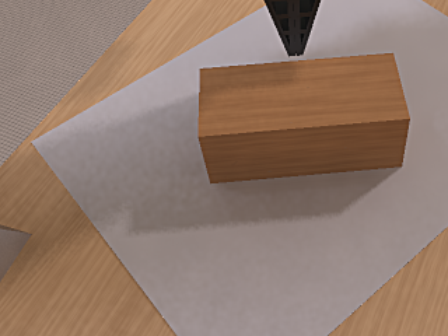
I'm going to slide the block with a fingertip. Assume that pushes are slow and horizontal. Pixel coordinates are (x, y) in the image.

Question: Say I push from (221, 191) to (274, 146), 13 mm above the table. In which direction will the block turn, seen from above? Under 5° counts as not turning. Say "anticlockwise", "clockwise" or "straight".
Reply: clockwise
